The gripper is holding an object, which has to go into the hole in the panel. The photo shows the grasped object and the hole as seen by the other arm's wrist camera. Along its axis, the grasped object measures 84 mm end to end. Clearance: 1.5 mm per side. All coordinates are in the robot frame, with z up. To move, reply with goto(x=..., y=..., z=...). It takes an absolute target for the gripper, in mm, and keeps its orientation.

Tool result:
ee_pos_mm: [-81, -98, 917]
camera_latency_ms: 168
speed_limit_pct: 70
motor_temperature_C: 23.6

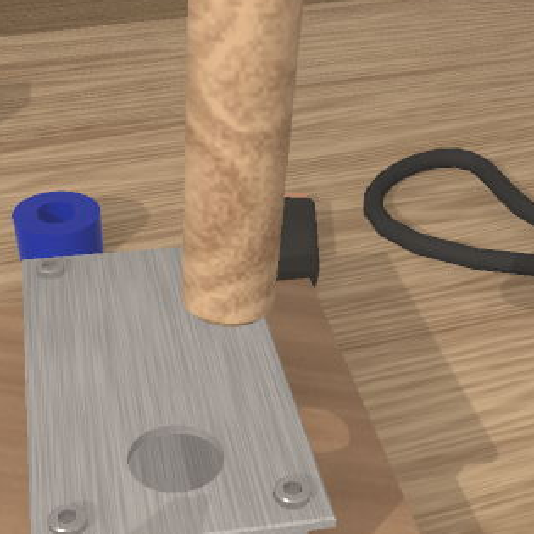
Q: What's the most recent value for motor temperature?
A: 23.6 C
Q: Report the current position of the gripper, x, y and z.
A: [-81, -98, 917]
